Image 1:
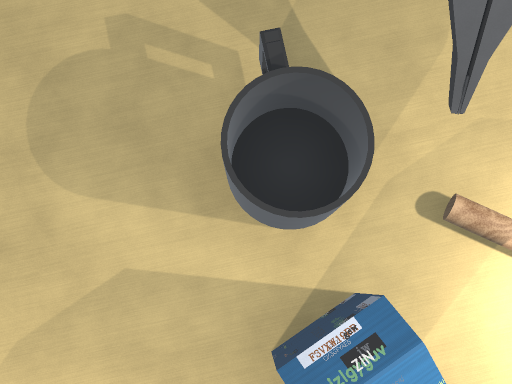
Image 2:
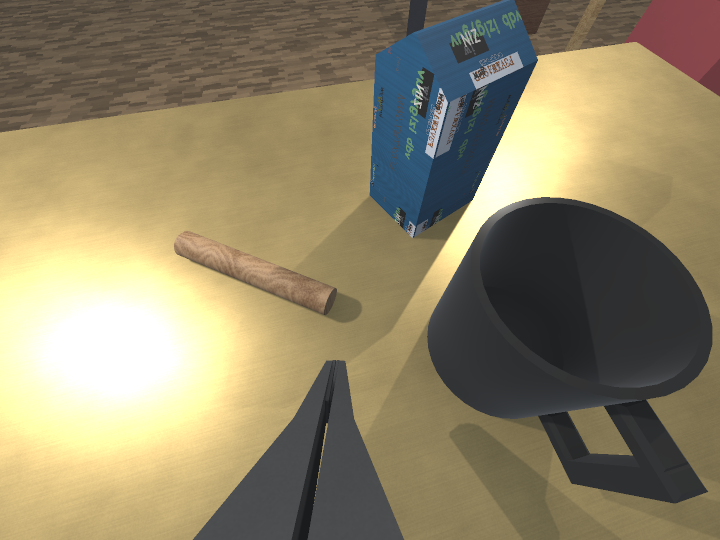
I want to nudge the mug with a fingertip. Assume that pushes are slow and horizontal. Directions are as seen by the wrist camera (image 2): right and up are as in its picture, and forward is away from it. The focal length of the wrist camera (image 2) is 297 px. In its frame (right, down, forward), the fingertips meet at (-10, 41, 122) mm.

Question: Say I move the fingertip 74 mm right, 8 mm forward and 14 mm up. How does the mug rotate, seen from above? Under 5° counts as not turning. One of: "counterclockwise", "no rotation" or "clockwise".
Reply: no rotation

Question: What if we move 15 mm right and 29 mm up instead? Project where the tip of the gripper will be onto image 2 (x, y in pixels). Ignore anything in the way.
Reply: (373, 299)

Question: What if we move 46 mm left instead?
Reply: (224, 369)
